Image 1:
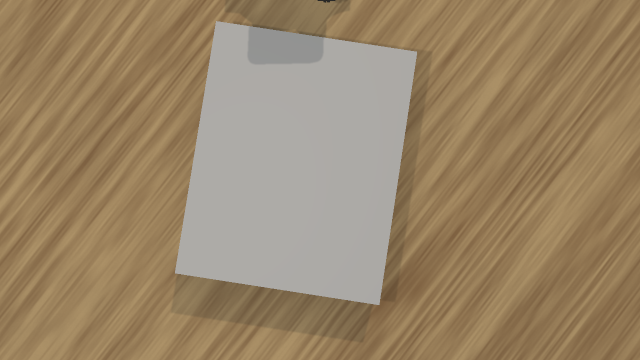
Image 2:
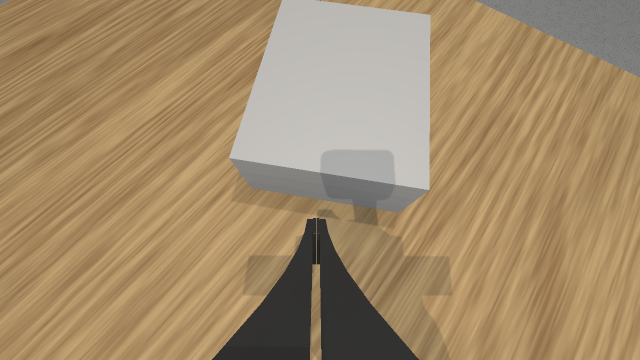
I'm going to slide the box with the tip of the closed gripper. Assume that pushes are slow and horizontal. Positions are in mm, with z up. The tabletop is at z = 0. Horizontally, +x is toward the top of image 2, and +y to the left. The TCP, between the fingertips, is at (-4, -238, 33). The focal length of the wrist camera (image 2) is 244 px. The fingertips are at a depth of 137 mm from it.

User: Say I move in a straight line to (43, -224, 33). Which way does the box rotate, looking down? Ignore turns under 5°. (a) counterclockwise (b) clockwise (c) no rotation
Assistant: b

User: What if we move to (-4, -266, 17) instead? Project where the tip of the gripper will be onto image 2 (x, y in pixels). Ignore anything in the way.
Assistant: (360, 236)

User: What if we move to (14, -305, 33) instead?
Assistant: (428, 202)

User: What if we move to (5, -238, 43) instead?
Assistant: (316, 212)

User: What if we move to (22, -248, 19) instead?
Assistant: (331, 195)

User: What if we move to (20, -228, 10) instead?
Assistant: (300, 202)

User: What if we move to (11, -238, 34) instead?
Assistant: (316, 206)
